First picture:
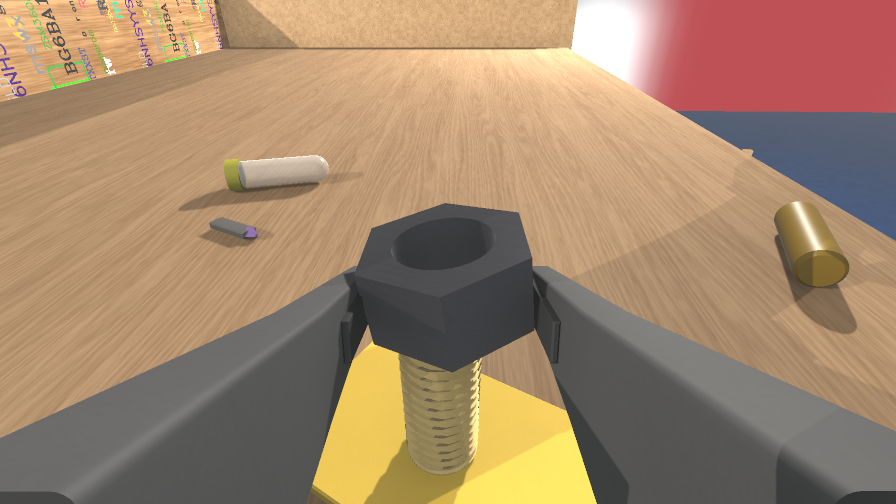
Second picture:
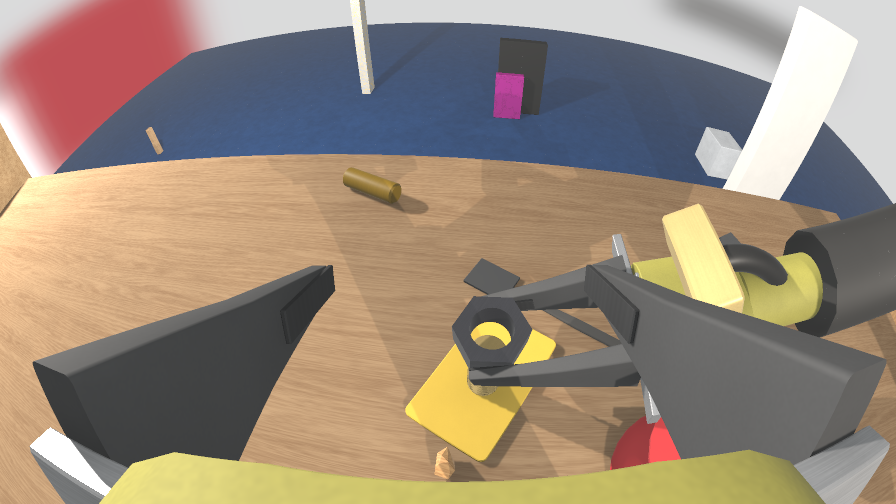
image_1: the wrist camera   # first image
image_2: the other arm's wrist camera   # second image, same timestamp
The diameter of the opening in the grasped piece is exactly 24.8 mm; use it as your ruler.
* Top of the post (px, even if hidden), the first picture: (440, 326)
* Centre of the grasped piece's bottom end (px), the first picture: (453, 309)
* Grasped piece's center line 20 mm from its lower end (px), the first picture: (443, 242)
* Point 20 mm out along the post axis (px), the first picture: (438, 264)
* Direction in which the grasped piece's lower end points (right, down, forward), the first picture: [0.13, 0.86, 0.50]
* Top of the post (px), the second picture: (488, 351)
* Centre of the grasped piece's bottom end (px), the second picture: (490, 341)
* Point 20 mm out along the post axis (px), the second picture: (490, 335)
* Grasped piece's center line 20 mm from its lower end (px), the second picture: (492, 328)
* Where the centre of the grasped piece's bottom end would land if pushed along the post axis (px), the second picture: (489, 345)
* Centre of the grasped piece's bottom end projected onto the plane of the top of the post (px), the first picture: (453, 328)

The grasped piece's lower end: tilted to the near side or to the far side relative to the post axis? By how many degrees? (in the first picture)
Near side, 1°

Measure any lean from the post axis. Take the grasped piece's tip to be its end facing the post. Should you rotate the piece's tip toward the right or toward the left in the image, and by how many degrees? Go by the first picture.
Toward the left, 7°

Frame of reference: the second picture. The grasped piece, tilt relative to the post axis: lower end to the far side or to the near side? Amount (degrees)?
Far side, 7°

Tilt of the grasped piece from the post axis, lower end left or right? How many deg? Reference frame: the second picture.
0°
